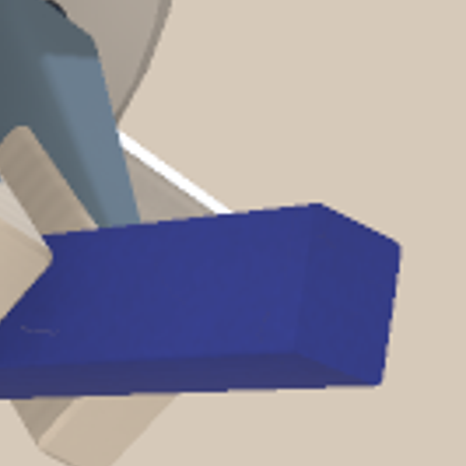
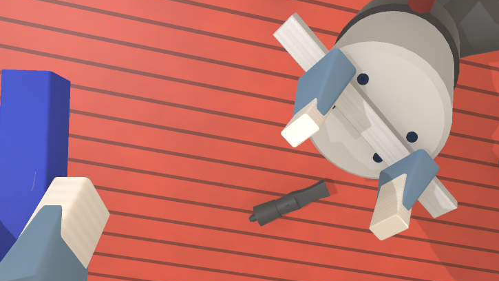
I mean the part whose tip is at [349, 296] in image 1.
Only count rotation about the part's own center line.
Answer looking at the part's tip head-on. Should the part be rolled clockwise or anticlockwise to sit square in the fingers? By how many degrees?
8° clockwise
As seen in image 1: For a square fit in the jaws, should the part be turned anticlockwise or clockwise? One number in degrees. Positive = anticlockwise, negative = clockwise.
-8
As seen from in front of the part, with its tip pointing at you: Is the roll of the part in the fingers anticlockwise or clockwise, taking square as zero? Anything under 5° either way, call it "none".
Anticlockwise
